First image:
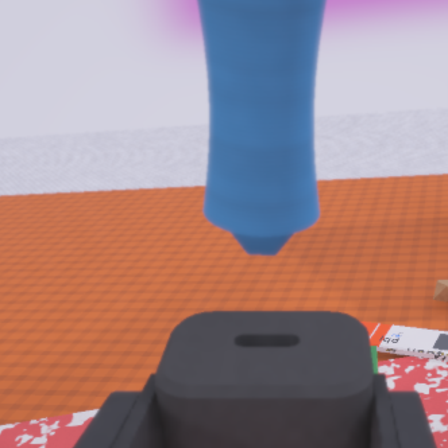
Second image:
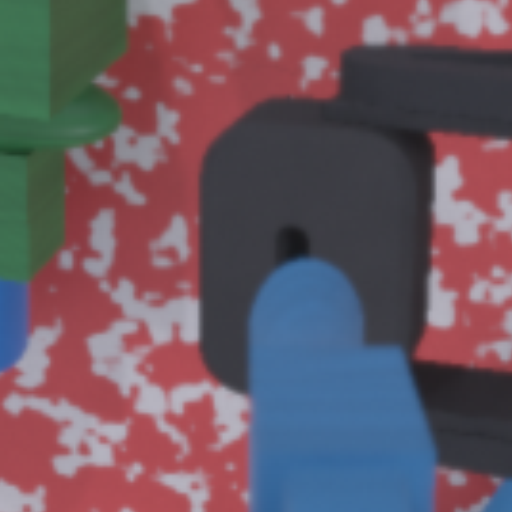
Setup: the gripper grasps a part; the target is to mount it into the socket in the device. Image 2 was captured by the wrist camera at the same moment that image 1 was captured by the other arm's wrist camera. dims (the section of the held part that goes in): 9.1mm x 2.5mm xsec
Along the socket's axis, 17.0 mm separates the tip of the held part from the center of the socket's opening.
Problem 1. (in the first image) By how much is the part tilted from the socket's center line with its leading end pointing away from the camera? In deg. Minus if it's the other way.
+14
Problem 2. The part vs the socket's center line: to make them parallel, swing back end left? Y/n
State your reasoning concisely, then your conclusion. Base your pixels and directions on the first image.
Leading end at [261, 252]
20 mm back along its center line: [261, 116]
If it were straight, that would be at [254, 102]
The difference has a component of 6.1 px right
At about 8.43 px/mm, that's 6.1 / 8.43 = 0.7 mm
Its back end leans asin(0.7 / 20) = 2° that way, so its leading end points left
Answer: yes
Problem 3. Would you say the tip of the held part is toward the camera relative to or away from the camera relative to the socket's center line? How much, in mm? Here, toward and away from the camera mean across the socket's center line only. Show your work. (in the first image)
The first image: leading end at [261, 252], socket at [266, 340]
The second image: leading end at [304, 316], socket at [291, 271]
Let g be the gap along the axis, d the offset away from the first image's camera, and s the offset to the right in the first image
s ≈ -0.1 mm
In the first image it looks 12.0 mm out along the axis: 0.85 g + 0.52 d = 12.0
In the second image it looks 3.9 mm across the axis (right is positive): -0.77 d - 0.64 s = 3.9
Solving: g = 17.2 mm, d = -5.0 mm
Answer: 5.0 mm toward
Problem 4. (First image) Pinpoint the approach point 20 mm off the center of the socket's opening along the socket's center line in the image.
[261, 218]
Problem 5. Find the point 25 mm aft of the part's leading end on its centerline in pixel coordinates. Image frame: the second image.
[315, 385]
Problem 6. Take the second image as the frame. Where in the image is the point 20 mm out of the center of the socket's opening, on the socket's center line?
[249, 324]
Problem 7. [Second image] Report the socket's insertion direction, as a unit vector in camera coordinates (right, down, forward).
[0.11, -0.33, 0.94]
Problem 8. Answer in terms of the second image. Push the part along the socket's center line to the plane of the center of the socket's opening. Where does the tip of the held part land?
[335, 272]
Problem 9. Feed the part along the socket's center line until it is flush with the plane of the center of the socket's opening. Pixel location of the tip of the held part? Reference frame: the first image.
[266, 357]
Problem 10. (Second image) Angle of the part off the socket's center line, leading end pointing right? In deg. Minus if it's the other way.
-14
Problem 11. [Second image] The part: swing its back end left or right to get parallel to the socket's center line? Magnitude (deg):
14° left
